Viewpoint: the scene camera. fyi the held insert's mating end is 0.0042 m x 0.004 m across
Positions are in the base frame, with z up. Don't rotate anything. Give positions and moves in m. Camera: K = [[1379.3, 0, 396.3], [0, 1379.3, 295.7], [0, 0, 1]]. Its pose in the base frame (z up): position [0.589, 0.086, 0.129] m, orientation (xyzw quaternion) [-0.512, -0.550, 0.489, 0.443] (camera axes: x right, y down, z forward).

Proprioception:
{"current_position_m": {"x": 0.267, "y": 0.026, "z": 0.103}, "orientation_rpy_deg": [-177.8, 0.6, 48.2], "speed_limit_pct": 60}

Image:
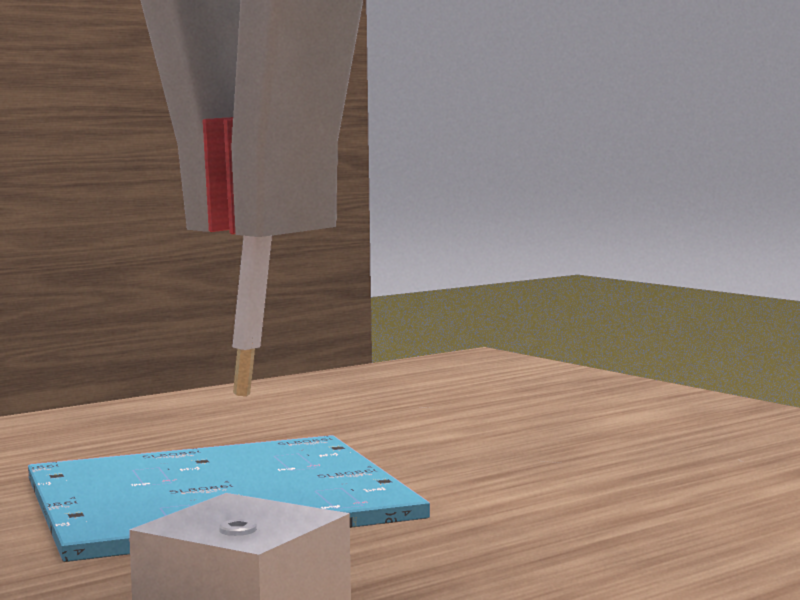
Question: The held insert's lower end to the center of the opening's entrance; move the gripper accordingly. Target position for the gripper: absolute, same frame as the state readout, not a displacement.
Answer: {"x": 0.278, "y": 0.027, "z": 0.074}

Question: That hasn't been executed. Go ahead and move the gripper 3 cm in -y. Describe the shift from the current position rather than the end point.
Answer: {"x": 0.000, "y": -0.030, "z": 0.000}
